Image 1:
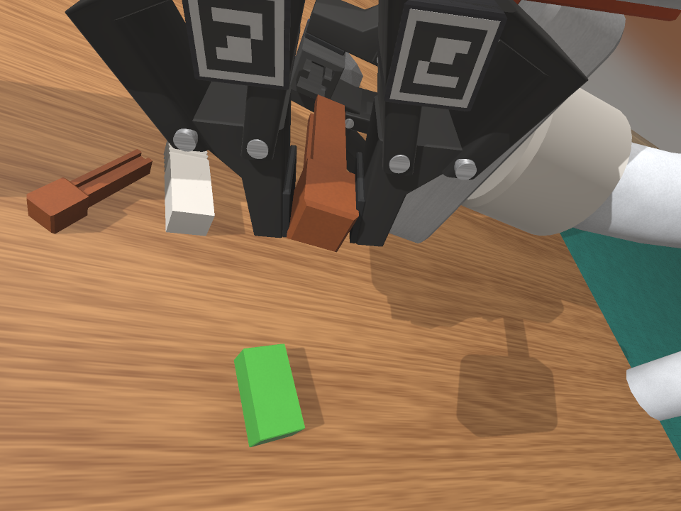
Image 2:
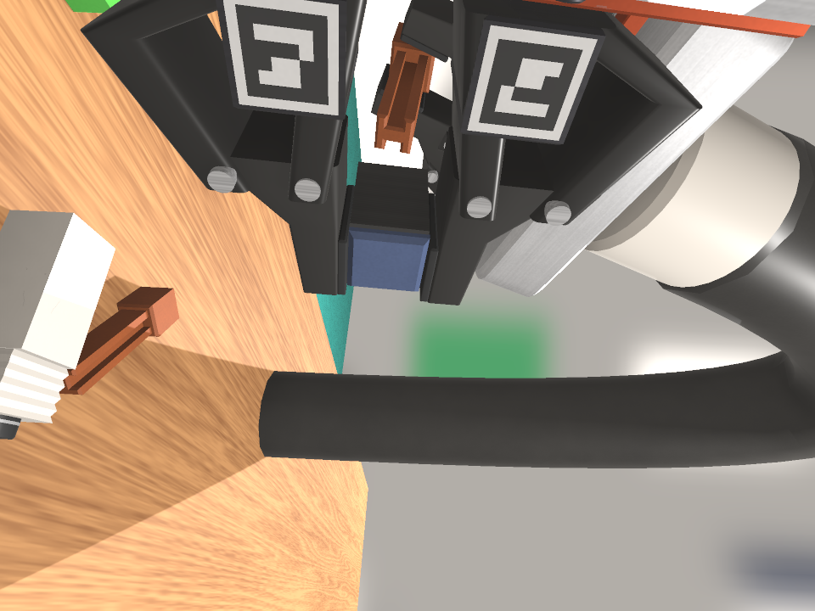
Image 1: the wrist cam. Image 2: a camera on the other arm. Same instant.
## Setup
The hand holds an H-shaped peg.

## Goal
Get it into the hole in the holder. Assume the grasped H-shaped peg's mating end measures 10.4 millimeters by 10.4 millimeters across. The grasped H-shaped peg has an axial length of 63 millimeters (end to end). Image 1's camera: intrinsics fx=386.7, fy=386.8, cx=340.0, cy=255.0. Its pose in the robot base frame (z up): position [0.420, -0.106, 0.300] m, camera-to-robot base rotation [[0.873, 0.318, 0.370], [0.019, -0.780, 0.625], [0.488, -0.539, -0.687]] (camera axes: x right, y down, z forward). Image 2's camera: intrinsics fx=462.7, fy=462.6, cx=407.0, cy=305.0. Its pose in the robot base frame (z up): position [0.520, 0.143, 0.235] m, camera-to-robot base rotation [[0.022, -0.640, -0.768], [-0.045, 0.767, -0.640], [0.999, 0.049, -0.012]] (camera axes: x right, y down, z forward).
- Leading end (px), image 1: [326, 111]
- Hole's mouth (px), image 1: [315, 78]
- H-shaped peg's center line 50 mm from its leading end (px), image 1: [322, 198]
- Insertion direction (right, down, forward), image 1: [0.04, -0.80, 0.60]
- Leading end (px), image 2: [393, 135]
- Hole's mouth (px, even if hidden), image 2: [390, 193]
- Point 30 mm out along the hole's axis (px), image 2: [393, 132]
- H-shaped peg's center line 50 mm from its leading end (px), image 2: [412, 61]
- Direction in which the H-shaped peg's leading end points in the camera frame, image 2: [-0.12, 0.76, -0.65]
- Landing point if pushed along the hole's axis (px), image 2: [391, 174]
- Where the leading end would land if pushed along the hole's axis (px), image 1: [328, 84]

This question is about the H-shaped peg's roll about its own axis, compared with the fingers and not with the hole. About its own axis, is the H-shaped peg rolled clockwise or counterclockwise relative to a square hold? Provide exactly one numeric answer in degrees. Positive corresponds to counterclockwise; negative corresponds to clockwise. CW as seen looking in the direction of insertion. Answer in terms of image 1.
-16.2

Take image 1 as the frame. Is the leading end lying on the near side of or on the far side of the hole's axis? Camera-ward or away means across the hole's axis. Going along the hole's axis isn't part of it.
Far side

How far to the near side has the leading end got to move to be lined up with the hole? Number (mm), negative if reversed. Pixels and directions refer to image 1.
1.6

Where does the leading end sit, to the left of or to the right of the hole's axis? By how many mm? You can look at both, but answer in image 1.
Right, 5.4 mm

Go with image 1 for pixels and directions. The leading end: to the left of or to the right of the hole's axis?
Right

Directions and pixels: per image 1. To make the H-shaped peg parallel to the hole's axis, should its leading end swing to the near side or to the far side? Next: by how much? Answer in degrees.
Near side, 5.9 degrees

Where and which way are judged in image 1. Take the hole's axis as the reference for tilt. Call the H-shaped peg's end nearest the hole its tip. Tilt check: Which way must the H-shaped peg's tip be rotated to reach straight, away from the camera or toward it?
The tip must be rotated 5.9° toward the camera.
